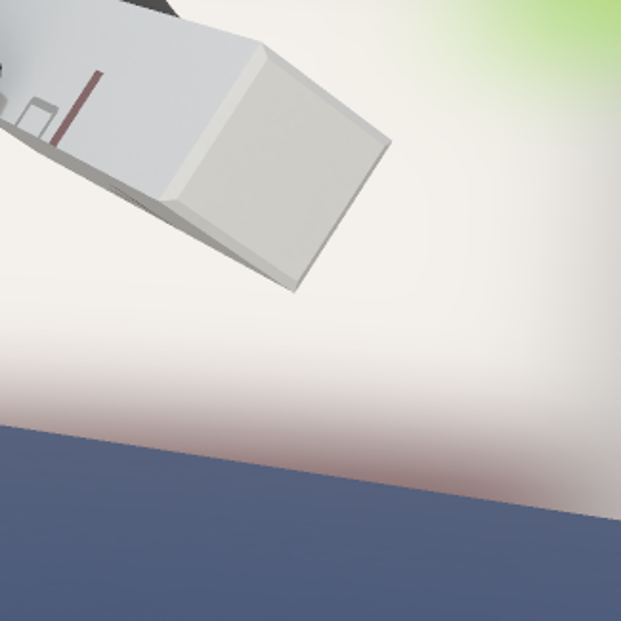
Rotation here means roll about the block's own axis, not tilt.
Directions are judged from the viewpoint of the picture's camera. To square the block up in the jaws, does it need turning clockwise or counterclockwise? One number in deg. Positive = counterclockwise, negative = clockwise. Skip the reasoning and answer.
30
